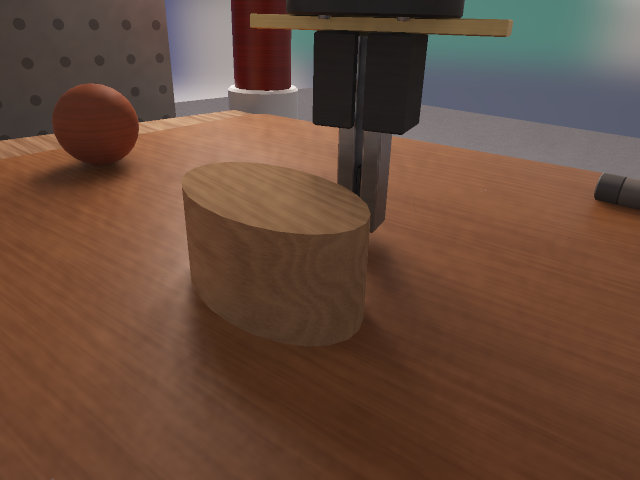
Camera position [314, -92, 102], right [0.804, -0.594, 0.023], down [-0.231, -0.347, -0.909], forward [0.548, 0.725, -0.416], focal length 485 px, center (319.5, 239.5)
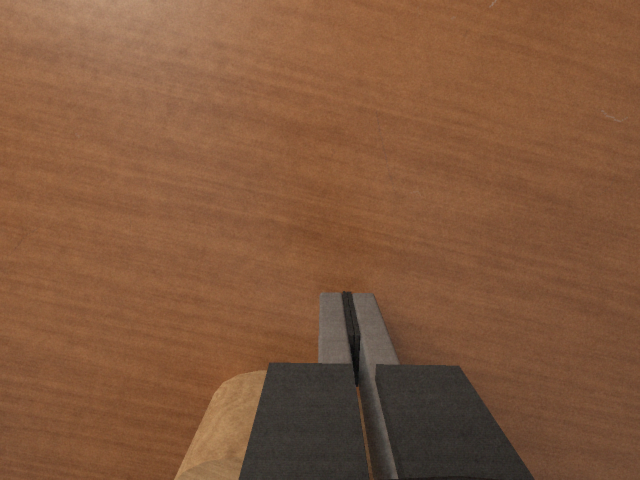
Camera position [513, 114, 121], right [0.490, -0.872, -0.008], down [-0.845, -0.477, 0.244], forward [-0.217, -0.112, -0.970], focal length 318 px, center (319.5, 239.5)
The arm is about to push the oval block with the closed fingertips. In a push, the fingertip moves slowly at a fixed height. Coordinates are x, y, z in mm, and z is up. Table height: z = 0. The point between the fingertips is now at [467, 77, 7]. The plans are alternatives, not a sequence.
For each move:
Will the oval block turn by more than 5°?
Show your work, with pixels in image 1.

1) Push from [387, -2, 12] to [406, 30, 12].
Center of mass: [269, 241]
Path: [331, 354] to [319, 289]
Looking along the push, its line passes 18 mm right of the center of mass.
Pushing on the right turns it counterclockwise.
Answer: Yes

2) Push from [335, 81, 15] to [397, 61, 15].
Center of mass: [269, 241]
Path: [74, 278] to [254, 256]
Looking along the push, its line passes 1 mm right of the center of mass.
That leaves almost no lever to turn it.
Answer: No
